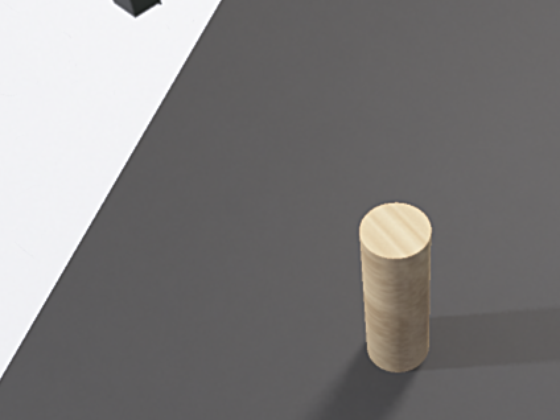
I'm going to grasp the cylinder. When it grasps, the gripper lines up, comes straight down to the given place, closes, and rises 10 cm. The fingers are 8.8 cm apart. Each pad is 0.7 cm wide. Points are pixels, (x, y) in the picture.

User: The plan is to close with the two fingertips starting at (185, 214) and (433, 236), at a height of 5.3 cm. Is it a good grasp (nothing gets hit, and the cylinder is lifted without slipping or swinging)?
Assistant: No.
